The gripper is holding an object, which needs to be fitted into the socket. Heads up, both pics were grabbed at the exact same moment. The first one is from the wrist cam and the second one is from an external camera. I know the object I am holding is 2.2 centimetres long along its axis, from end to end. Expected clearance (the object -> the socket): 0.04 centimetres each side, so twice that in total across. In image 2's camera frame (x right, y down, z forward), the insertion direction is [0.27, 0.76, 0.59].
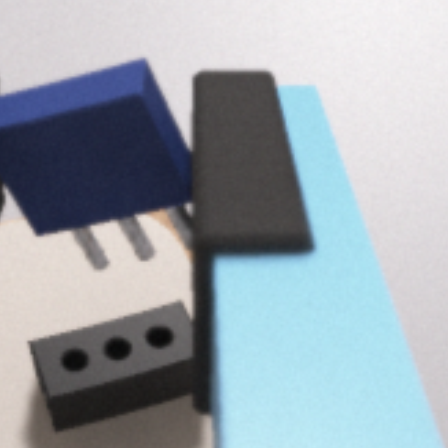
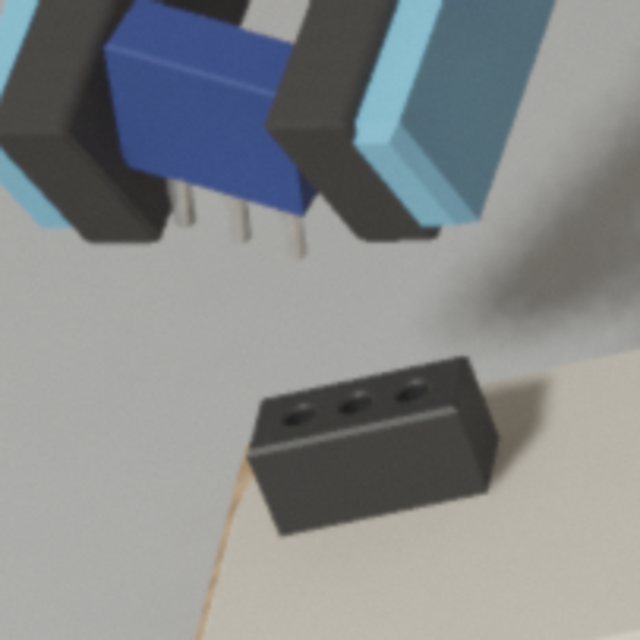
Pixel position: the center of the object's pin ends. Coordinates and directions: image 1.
(146, 254)

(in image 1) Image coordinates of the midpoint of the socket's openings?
(117, 348)

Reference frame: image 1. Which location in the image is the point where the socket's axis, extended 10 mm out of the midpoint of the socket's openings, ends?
(113, 304)

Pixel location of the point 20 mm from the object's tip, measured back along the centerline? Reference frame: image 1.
(67, 110)

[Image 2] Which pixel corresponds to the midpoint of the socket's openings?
(355, 402)

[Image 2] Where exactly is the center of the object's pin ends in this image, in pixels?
(240, 235)

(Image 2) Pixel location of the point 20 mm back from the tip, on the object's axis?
(214, 62)

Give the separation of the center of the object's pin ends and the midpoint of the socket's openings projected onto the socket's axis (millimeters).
17.9 mm

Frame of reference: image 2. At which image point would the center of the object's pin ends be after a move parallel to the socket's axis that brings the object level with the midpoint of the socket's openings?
(312, 410)

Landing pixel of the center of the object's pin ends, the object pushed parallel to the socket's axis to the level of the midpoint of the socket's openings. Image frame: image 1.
(150, 340)

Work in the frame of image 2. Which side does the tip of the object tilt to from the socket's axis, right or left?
Left

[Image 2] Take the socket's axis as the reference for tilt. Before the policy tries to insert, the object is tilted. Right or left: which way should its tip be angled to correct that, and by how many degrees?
Right, 10 degrees

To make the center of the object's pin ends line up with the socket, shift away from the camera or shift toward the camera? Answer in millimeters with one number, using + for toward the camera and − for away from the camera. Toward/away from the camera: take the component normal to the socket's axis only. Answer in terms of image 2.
1.5

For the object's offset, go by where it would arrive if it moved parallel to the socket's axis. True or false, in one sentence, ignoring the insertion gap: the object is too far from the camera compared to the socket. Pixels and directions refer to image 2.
True, it is too far from the camera.

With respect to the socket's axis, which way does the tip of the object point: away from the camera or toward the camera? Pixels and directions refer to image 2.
Away

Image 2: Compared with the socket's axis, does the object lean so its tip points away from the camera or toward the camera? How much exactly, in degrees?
Away, 20 deg

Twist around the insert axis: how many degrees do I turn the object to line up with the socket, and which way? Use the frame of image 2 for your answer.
21°, counterclockwise

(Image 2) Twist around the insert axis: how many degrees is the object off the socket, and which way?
21°, clockwise
